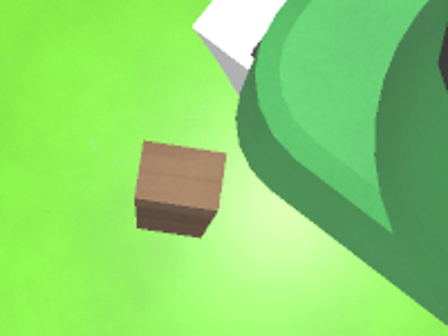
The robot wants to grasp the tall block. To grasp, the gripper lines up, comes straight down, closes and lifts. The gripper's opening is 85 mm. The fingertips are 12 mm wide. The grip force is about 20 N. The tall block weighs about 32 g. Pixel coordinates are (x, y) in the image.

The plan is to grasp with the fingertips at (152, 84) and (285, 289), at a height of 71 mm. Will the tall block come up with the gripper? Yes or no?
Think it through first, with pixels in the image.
Way in: clear.
The fingers overlap it by 37 mm from their tips.
They meet a corner or a slope.
That's too steep for friction to hold.
Answer: No
